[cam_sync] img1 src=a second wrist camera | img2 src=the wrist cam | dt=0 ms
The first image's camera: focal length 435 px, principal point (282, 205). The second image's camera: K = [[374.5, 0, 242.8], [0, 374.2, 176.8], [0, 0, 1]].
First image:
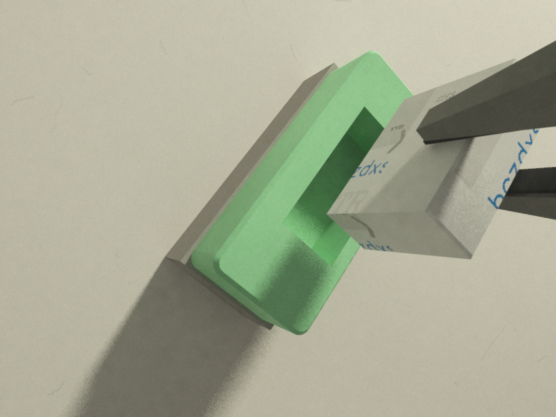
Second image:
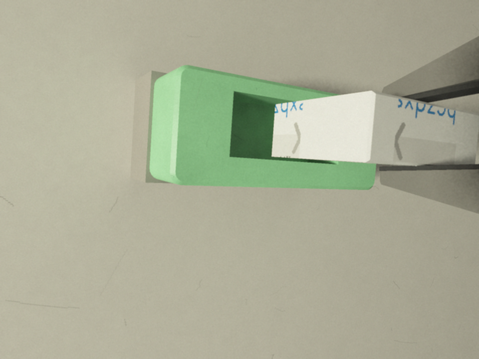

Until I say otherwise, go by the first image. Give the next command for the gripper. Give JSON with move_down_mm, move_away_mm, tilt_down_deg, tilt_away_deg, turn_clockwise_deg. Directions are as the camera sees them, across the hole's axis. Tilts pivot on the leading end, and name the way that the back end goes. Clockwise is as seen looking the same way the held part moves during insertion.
{"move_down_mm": 2.2, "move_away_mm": 1.7, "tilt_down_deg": 0, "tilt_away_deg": 1, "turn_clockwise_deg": 0}
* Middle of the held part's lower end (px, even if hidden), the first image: (383, 171)
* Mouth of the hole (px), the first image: (348, 183)
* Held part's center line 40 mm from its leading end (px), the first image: (490, 155)
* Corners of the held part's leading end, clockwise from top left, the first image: (403, 102), (432, 135), (362, 246), (328, 213)
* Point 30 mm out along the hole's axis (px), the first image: (405, 175)
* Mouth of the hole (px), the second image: (290, 131)
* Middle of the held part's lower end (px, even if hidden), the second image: (326, 136)
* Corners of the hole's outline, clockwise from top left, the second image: (233, 91), (342, 109), (338, 164), (229, 156)
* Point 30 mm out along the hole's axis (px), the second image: (341, 128)
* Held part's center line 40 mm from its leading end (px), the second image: (425, 135)
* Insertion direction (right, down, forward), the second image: [-0.49, -0.07, 0.87]
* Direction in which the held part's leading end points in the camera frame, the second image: [-0.51, -0.08, 0.86]
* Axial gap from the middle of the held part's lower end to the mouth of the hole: 2.24 cm
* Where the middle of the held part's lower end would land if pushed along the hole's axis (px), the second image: (290, 137)
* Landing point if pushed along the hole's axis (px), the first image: (343, 178)
